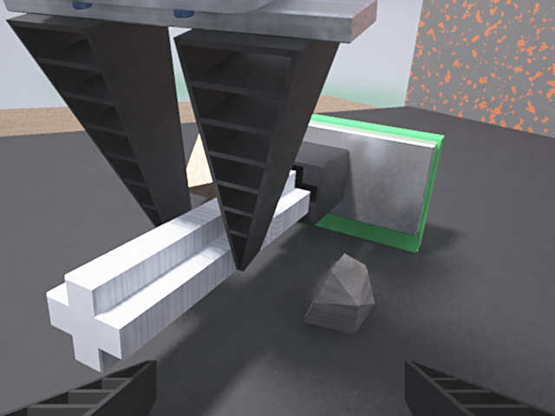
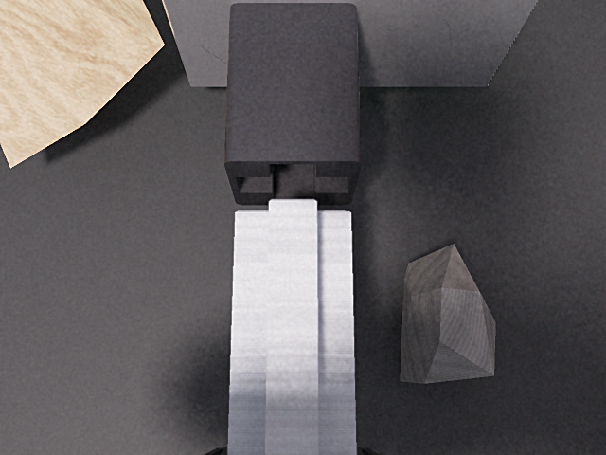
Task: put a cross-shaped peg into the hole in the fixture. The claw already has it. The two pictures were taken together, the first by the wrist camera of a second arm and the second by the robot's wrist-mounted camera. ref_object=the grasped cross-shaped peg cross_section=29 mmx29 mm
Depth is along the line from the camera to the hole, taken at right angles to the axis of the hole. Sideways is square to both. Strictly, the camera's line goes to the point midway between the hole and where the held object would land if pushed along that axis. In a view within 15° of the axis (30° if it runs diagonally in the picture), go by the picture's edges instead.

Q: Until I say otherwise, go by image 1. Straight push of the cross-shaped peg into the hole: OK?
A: Yes. It's lined up and straight, so guide it straight in.
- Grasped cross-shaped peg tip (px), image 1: (284,195)
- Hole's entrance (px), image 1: (291,190)
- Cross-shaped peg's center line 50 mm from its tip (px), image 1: (231,229)
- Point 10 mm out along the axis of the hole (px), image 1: (282,196)
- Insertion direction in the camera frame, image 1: [0.44, -0.31, 0.84]
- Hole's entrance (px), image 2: (293,185)
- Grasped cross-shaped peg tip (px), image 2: (293,216)
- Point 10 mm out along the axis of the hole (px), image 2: (293,221)
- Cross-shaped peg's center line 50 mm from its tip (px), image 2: (292,418)
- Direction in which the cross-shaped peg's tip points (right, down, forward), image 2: [0.00, -0.96, 0.28]
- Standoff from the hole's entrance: 8.7 mm
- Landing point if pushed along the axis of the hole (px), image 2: (293,185)
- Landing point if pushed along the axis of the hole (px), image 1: (291,190)
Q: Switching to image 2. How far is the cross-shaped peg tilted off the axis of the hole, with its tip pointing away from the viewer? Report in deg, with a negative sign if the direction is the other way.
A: 0
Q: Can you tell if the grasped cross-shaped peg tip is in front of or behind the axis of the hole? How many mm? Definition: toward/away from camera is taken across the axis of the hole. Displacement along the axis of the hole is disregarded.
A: 0.0 mm
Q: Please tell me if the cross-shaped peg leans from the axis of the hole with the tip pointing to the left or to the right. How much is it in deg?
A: 0 degrees
